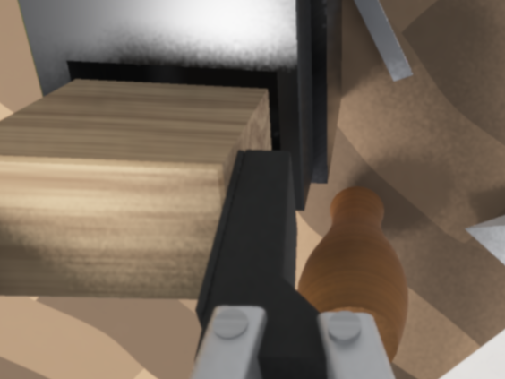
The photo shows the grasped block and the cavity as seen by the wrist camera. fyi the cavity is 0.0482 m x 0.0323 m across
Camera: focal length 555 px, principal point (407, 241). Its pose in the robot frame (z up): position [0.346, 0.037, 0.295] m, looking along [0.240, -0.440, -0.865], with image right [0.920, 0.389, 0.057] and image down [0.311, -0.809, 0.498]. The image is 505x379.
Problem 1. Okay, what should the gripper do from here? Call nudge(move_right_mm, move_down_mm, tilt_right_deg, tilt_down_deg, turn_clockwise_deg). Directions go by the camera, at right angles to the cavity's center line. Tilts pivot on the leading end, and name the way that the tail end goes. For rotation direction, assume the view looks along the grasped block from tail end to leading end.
nudge(-0.4, -1.2, 0, 0, 0)
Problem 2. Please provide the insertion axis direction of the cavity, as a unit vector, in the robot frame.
[0.00, 0.00, -1.00]
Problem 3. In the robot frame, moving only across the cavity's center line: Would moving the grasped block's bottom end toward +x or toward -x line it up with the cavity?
-x
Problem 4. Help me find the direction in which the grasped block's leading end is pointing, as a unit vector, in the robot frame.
[0.00, 0.00, -1.00]
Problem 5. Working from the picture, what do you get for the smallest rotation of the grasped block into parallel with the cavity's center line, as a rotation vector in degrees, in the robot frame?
[0, 0, 0]
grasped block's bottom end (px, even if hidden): (182, 139)
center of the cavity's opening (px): (182, 131)
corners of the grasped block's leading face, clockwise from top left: (81, 81), (265, 91), (271, 190), (104, 184)
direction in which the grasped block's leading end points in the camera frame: [-0.06, -0.50, 0.86]
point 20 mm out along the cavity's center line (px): (155, 162)
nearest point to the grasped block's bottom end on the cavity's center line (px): (179, 135)
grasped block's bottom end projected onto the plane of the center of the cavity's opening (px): (184, 136)
